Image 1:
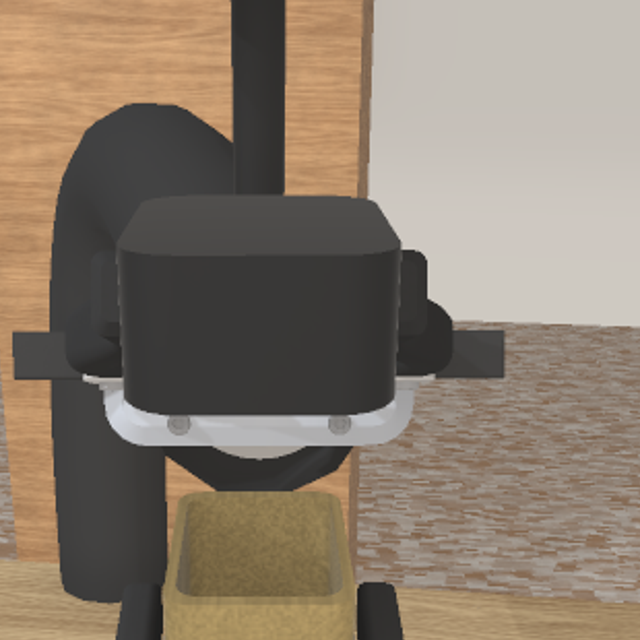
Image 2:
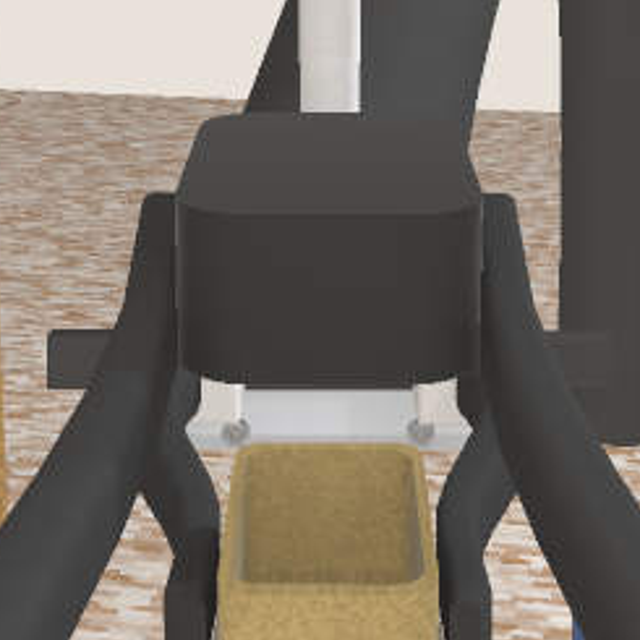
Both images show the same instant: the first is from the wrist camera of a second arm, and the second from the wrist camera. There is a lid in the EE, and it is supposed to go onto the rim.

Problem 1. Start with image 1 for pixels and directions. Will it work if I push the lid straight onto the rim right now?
Yes. It's lined up and straight, so slide it straight on.
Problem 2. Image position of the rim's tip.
[259, 542]
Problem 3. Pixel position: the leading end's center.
[259, 362]
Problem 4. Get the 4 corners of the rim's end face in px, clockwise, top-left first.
[179, 491], [338, 491], [358, 604], [161, 605]
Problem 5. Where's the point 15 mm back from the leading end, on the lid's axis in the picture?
[259, 230]
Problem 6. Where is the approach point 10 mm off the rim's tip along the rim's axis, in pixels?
[259, 466]
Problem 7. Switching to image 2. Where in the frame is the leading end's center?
[328, 307]
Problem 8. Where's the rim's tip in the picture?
[328, 511]
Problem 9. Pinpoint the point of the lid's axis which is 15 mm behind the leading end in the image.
[329, 166]
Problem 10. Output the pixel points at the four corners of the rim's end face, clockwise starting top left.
[236, 442], [420, 442], [441, 595], [214, 595]
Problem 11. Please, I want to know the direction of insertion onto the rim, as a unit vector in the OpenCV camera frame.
[0.00, 0.98, 0.20]
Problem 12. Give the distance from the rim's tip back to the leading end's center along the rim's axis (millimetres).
22.8 mm
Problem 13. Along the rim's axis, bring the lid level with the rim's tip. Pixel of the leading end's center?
[328, 511]
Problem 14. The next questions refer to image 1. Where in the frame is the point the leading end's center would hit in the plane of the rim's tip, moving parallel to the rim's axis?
[259, 541]
